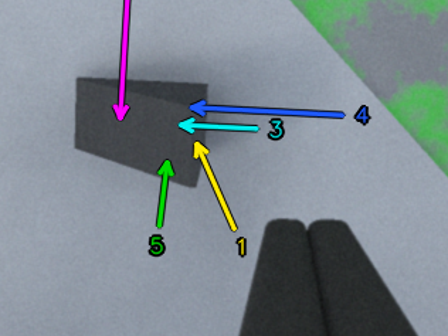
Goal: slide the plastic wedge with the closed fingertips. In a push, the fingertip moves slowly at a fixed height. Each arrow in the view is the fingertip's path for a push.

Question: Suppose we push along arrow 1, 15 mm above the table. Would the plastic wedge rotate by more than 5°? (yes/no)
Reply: yes
